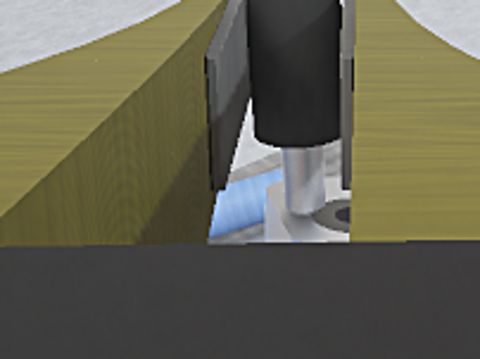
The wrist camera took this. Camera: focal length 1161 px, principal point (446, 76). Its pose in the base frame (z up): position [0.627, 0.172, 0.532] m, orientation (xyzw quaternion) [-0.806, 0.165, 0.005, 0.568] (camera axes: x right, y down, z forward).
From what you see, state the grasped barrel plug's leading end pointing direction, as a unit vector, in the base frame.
[-0.19, 0.00, -0.98]
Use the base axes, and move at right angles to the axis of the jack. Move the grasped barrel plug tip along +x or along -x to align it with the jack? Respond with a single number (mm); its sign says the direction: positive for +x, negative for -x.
6
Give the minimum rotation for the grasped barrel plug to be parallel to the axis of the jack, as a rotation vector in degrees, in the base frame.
[-1, 5, 0]
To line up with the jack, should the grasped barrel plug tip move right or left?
right
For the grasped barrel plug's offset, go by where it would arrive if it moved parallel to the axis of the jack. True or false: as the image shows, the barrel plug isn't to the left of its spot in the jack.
False
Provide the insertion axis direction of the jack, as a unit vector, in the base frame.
[-0.27, -0.02, -0.96]
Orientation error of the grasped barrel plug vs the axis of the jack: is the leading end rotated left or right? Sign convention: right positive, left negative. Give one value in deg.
5
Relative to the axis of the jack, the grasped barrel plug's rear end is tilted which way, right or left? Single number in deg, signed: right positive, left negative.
-5
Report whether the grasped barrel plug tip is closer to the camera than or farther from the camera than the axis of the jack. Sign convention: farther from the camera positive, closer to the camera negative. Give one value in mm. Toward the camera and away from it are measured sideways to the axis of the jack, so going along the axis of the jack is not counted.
1
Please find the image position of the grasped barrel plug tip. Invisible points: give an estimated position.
(305, 209)
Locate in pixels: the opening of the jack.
(356, 215)
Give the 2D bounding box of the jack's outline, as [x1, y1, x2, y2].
[334, 207, 378, 224]
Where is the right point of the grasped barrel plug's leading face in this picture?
(320, 208)
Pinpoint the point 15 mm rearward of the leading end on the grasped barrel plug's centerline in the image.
(299, 102)
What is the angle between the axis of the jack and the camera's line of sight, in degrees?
67
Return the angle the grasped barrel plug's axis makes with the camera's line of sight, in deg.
66
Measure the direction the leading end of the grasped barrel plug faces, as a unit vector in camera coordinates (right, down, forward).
[0.02, 0.95, 0.31]
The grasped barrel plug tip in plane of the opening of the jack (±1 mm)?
yes
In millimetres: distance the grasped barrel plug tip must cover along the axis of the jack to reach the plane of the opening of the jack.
0 mm
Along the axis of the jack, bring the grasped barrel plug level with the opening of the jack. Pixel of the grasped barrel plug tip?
(305, 211)
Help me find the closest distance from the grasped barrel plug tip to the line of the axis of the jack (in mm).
7
